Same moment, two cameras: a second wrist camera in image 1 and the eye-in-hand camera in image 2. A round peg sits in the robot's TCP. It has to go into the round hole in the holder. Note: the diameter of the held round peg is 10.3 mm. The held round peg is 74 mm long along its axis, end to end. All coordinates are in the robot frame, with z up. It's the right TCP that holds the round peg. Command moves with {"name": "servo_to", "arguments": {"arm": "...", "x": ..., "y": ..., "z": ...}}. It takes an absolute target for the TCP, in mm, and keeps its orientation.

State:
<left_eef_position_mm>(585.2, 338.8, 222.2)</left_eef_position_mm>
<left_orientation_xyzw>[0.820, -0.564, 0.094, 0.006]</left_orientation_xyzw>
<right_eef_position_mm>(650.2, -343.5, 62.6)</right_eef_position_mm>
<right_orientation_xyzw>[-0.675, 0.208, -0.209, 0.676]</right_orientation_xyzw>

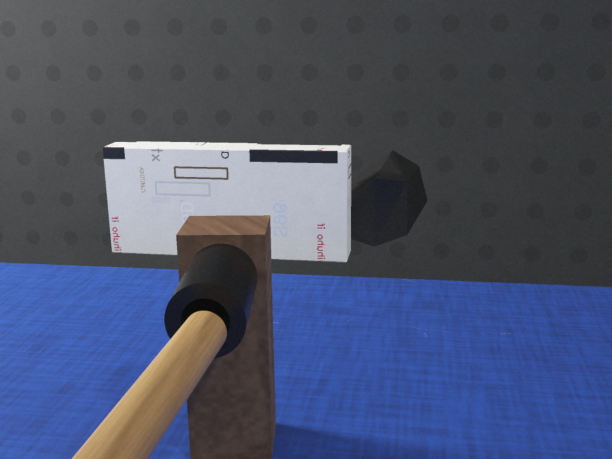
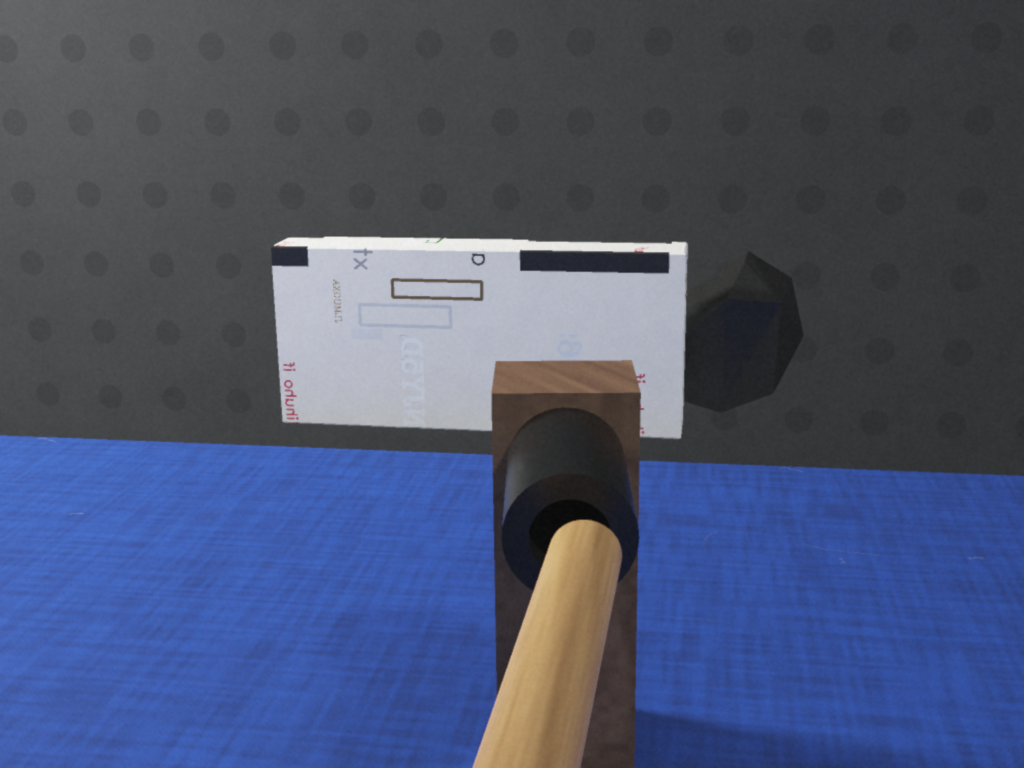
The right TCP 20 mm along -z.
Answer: {"name": "servo_to", "arguments": {"arm": "right", "x": 650.2, "y": -343.5, "z": 42.6}}
